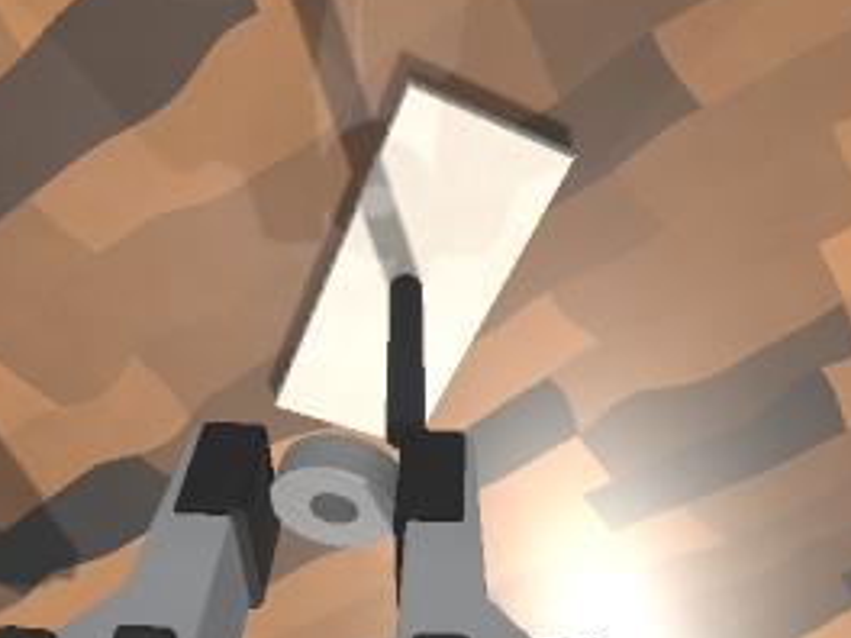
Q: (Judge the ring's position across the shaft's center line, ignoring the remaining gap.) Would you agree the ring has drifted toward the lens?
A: No

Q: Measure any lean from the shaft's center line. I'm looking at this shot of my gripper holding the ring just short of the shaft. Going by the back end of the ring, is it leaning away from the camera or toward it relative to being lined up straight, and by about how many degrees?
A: Away from the camera, 8°

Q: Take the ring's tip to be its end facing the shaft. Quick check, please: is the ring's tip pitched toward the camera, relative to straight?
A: Yes

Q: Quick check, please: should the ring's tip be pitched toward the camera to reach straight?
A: No

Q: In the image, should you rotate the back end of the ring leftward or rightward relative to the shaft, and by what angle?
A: Rightward, 9°

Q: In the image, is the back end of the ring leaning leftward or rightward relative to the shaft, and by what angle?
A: Leftward, 9°

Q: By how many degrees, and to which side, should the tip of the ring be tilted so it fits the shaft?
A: 9° to the left

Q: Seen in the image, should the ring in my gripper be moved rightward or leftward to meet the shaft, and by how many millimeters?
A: Rightward, 9.6 mm
